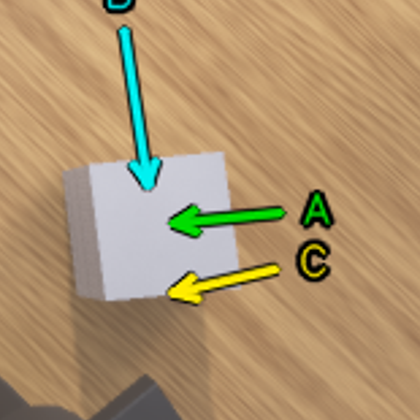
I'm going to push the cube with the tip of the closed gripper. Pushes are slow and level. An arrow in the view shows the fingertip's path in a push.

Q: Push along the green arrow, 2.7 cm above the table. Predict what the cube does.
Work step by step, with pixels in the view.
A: The push goes from (280, 213) to (174, 223).
In the view, it goes mostly left.
The center of mass is at (147, 226). Projected to the push's height, it's at (154, 226).
The push's line passes through the center of mass.
Pushing left, through the center of mass, slides it with almost no turn.
Answer: It slides along with almost no turn.
